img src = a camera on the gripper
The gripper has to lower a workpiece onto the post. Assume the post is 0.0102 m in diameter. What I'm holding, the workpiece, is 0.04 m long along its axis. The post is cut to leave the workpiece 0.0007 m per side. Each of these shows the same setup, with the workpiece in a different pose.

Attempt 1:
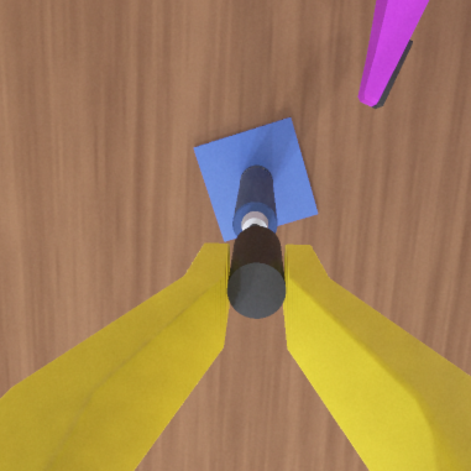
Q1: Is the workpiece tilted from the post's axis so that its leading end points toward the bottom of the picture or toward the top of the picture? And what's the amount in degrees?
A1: 0°

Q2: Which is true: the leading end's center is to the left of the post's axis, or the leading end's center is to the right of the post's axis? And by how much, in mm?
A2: right, 1.0 mm

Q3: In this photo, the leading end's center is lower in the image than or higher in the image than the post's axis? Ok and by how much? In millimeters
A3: higher, 2.9 mm
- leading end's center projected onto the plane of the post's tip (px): (257, 226)
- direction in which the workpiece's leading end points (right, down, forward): [0.03, -0.29, 0.96]

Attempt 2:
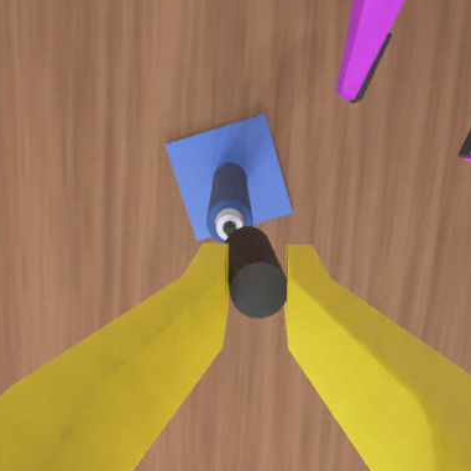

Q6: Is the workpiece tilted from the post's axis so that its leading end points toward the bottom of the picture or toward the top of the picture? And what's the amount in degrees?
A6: 0°

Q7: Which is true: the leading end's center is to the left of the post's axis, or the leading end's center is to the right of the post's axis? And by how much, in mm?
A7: right, 5.4 mm

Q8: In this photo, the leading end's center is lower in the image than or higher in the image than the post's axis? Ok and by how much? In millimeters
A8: 0.0 mm
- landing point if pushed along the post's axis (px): (245, 232)
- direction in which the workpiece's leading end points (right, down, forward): [-0.06, -0.28, 0.96]

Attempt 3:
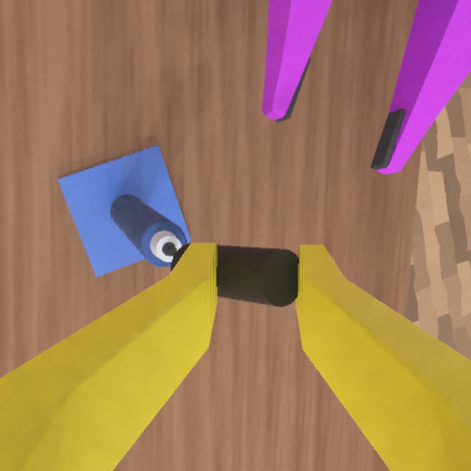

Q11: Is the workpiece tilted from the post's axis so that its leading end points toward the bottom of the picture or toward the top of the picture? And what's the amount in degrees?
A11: down, 6°

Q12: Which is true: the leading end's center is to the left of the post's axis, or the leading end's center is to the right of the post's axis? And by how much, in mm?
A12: left, 0.1 mm

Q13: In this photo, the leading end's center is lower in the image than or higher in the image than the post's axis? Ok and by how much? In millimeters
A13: higher, 0.3 mm
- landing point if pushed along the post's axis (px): (172, 251)
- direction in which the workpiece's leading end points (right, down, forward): [-0.64, -0.06, 0.77]

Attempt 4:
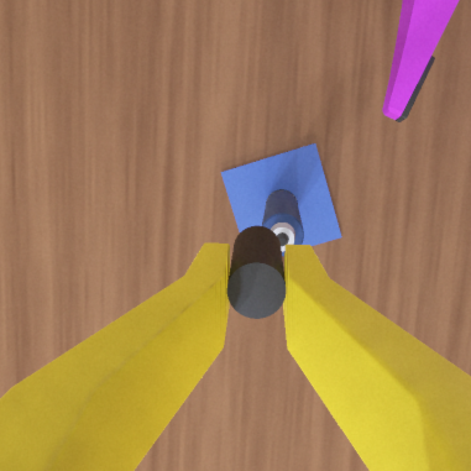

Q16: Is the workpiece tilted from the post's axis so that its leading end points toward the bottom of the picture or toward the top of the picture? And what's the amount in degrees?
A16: up, 5°

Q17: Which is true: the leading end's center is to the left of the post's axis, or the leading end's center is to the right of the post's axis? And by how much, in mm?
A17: left, 7.8 mm

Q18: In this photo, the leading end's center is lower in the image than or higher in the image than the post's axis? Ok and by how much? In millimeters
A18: higher, 4.3 mm
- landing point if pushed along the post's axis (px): (260, 230)
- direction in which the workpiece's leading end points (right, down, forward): [0.03, -0.29, 0.96]
